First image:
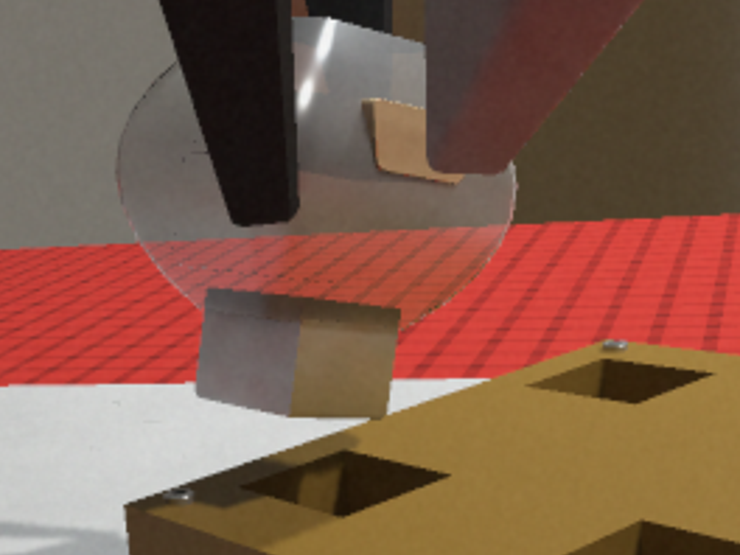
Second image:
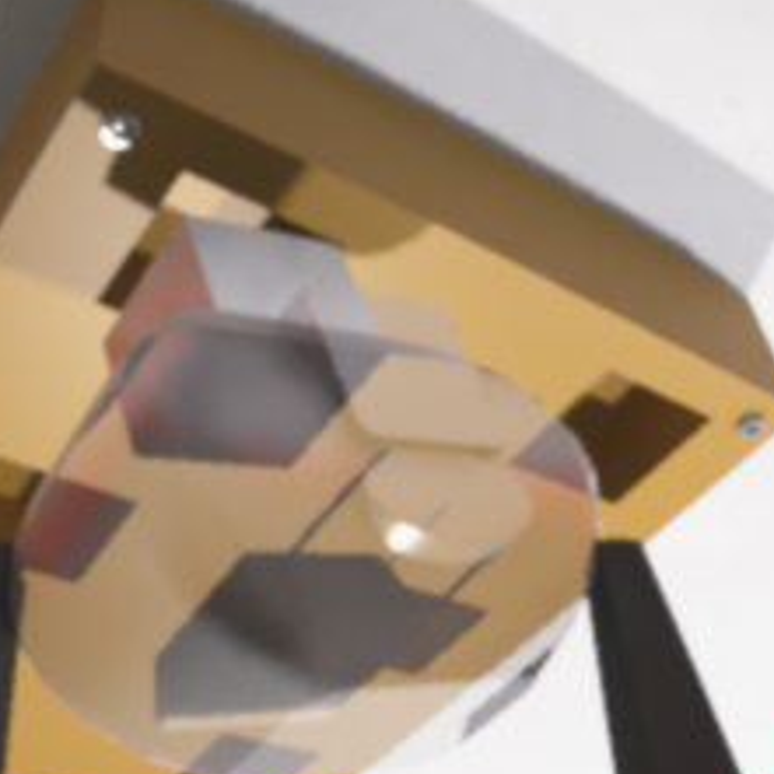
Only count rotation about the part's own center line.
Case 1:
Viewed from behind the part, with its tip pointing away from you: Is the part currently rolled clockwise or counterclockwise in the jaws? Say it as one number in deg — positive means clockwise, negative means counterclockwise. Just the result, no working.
32.1

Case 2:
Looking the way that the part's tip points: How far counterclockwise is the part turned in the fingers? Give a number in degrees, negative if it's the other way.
-32.1
